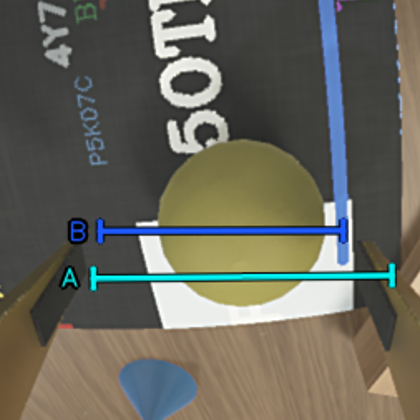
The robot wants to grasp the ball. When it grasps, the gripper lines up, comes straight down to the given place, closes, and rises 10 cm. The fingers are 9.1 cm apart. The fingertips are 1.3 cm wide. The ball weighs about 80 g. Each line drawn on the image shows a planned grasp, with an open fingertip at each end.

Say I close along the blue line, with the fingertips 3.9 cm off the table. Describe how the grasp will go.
It's held firmly, and lifts cleanly.
